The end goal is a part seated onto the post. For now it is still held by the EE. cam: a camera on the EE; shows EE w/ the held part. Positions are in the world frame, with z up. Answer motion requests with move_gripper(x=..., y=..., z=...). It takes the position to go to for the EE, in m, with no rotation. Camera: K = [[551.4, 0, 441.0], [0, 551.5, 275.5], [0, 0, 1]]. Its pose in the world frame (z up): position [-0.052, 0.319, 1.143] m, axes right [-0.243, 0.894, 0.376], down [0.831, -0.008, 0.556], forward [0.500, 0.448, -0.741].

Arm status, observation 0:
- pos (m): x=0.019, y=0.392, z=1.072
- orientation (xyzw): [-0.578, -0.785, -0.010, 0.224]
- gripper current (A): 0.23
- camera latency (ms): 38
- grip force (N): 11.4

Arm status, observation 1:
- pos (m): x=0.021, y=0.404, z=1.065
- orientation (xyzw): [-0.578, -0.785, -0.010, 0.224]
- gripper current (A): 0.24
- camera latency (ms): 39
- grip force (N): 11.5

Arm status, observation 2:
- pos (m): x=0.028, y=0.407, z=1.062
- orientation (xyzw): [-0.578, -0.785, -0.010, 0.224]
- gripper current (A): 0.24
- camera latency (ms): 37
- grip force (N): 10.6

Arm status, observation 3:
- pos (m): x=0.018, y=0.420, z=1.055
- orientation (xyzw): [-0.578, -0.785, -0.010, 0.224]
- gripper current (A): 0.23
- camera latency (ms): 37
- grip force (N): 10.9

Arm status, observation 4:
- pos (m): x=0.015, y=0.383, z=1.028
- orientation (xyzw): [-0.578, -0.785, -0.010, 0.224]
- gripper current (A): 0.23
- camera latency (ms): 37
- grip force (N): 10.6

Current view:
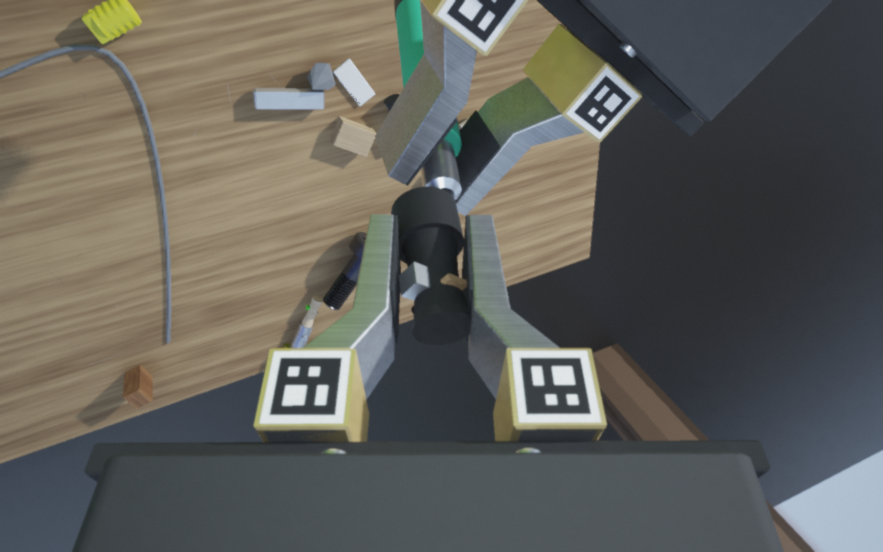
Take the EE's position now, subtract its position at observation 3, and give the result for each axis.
x=-0.003, y=-0.037, z=-0.027
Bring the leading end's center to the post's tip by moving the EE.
move_gripper(x=0.011, y=0.388, z=1.028)
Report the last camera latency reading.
37 ms
